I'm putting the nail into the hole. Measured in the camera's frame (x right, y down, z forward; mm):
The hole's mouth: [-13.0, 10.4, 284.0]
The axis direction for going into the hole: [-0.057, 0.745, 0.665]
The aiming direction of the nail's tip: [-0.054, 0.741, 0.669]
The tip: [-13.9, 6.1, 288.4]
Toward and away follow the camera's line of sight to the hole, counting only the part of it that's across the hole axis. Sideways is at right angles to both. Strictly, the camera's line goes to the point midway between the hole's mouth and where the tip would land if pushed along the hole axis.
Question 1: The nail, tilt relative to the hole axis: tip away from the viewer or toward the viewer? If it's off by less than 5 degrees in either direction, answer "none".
none
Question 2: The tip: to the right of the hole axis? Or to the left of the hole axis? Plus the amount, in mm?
Left, 1 mm
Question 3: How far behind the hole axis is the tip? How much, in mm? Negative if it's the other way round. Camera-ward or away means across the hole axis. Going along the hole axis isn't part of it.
6
